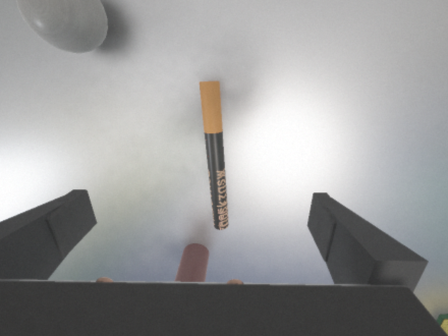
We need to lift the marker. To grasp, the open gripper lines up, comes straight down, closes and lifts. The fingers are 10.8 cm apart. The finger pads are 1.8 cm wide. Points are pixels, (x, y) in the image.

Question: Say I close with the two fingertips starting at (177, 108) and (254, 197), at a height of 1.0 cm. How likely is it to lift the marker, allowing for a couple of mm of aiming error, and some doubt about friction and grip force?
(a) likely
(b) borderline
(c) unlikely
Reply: b
